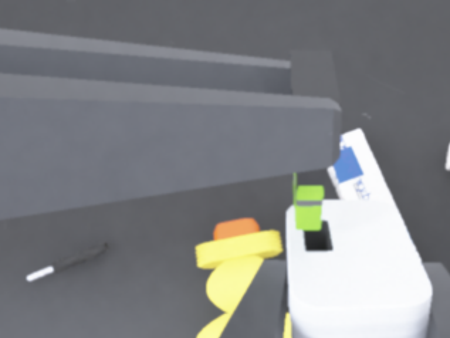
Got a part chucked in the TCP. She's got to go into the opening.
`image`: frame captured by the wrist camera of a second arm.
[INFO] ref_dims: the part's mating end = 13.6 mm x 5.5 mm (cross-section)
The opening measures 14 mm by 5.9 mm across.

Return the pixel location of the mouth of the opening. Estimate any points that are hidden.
[317, 235]
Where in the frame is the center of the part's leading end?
[306, 209]
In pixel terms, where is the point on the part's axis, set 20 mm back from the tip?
[310, 135]
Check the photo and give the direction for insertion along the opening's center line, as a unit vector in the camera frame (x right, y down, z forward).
[-0.01, 0.91, 0.42]
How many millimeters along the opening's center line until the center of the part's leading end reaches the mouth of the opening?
6.7 mm
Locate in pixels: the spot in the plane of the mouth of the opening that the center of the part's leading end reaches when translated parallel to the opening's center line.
[306, 235]
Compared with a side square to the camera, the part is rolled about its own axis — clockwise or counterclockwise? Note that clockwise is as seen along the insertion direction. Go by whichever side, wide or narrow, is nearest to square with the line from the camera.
counterclockwise
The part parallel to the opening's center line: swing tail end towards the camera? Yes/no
no
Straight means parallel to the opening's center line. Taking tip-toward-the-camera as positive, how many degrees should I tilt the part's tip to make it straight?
16 degrees
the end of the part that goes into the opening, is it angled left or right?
left
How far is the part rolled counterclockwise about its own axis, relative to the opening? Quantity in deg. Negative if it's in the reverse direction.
0
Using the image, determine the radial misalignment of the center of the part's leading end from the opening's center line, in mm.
2.5
